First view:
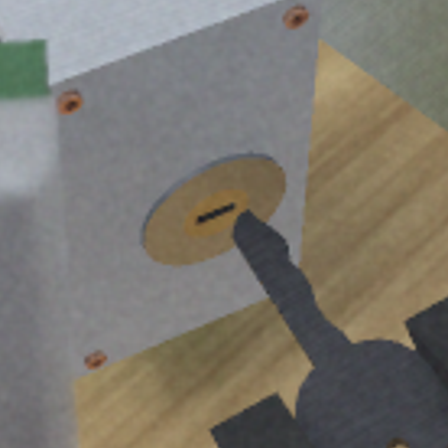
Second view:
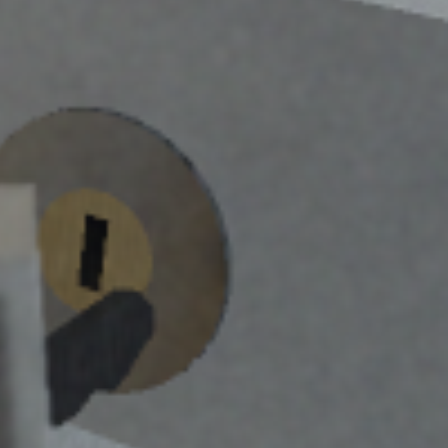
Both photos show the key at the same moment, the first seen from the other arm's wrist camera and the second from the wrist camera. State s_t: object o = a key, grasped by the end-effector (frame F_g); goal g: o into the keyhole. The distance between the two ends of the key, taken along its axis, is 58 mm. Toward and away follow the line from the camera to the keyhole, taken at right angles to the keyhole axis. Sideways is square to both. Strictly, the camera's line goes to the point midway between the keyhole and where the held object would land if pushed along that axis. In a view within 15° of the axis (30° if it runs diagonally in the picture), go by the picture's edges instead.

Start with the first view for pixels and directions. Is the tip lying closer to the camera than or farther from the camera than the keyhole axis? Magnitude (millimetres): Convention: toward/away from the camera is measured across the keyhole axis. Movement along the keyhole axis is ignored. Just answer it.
closer, 10.4 mm

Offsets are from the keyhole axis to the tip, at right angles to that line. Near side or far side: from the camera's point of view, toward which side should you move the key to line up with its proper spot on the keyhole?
Far side

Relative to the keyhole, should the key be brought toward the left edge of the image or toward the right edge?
It should be brought toward the left edge.

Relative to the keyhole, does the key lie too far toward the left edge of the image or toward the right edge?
It lies too far toward the right edge.

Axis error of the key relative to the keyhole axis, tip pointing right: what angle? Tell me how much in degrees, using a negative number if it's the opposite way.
-1.7

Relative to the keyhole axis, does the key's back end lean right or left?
right

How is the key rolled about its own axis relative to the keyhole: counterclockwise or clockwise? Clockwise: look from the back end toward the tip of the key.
counterclockwise

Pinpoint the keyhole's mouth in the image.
(215, 213)

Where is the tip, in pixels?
(243, 215)

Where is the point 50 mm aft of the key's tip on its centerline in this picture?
(390, 440)

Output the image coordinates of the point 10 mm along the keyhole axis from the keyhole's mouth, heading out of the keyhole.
(239, 253)

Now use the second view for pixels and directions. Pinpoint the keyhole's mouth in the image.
(93, 253)

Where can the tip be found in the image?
(143, 318)

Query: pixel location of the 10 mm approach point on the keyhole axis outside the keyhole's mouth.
(45, 279)

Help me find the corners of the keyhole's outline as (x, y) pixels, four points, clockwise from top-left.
(86, 213), (109, 220), (100, 293), (77, 285)

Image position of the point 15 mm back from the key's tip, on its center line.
(71, 372)

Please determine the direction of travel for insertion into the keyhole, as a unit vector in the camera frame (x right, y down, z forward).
[0.49, -0.17, 0.86]

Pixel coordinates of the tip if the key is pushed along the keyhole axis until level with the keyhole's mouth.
(185, 291)

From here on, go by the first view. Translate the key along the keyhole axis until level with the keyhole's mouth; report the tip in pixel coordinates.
(220, 177)
